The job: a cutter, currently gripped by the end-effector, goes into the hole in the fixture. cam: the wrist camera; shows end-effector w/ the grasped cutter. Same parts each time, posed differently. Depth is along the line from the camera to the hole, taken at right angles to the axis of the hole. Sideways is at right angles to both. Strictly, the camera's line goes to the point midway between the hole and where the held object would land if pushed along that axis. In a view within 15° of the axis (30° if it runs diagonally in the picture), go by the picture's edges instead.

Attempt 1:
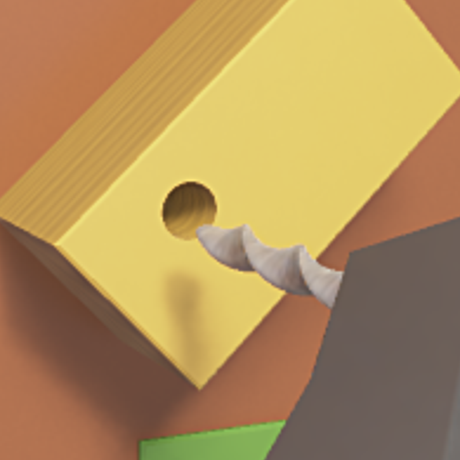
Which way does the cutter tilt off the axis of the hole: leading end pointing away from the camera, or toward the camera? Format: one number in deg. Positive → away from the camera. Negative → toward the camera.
0.0

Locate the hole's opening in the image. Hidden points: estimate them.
(189, 210)

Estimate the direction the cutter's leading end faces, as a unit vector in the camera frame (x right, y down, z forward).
[-0.50, -0.09, 0.86]

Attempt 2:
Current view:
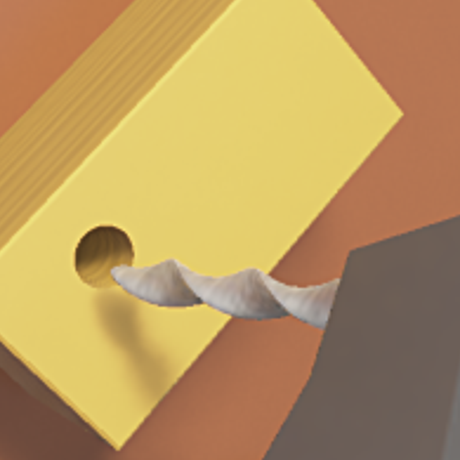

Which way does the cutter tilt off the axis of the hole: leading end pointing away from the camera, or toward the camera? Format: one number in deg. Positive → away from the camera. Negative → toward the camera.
-9.3

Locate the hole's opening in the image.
(104, 256)

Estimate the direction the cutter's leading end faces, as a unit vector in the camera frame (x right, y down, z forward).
[-0.71, 0.00, 0.70]

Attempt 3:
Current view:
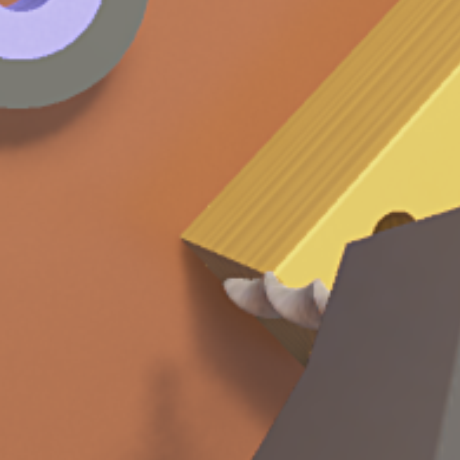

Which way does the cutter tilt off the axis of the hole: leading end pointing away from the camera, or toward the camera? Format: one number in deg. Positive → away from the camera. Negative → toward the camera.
+6.4

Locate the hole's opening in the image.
(396, 239)

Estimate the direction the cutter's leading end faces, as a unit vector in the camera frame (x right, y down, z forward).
[-0.44, 0.03, 0.90]

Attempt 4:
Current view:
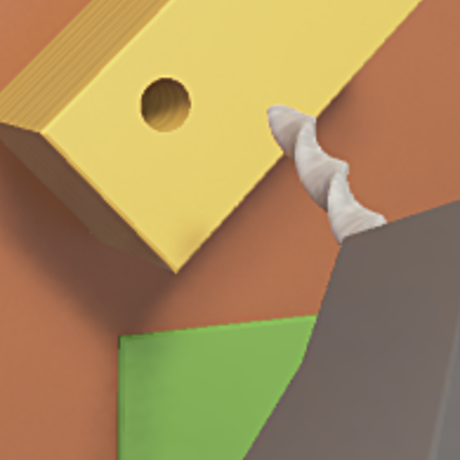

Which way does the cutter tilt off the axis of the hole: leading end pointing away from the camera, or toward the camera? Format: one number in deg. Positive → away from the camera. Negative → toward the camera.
+10.1

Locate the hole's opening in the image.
(165, 104)

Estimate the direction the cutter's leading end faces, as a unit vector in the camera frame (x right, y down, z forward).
[-0.29, -0.37, 0.88]

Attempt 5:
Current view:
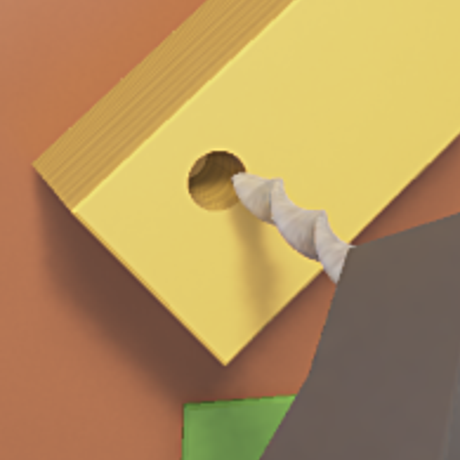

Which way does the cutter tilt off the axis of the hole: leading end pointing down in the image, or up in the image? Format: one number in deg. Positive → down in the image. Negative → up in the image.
-3.1

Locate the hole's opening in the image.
(217, 181)

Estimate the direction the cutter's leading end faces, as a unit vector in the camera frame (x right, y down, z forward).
[-0.40, -0.22, 0.89]

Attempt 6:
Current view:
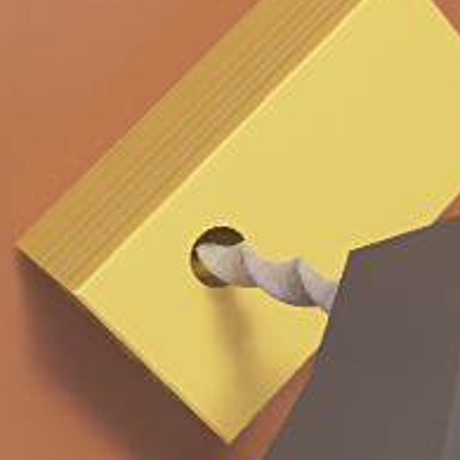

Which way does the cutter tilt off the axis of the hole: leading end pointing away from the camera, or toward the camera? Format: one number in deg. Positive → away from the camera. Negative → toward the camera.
-0.7

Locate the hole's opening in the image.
(219, 257)

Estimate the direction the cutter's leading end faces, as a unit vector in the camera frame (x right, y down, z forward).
[-0.50, -0.05, 0.86]

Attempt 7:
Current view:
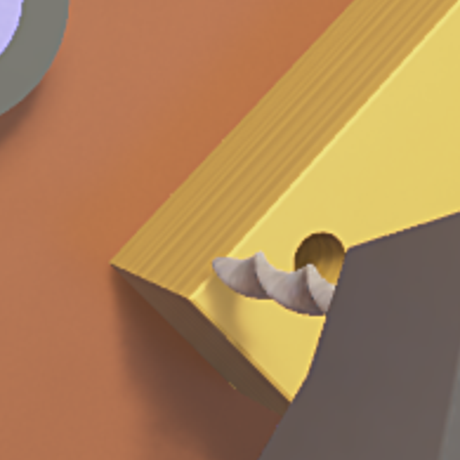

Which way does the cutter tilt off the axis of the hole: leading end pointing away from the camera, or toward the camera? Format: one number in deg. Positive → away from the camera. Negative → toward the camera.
+2.5

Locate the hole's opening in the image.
(320, 261)

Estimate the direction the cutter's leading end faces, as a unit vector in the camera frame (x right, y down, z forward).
[-0.47, -0.02, 0.89]

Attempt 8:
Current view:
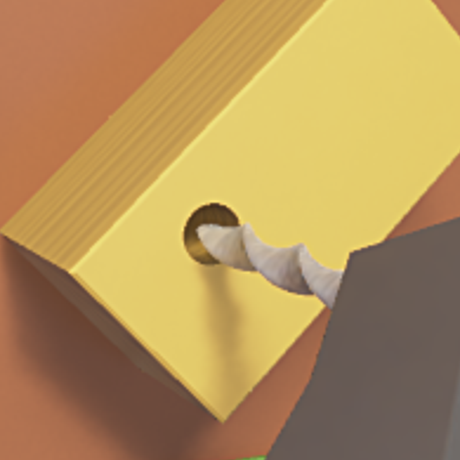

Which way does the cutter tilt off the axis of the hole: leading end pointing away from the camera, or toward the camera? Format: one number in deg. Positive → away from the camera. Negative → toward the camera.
0.0

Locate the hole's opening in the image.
(212, 234)

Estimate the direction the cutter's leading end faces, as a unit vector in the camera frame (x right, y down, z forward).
[-0.50, -0.10, 0.86]
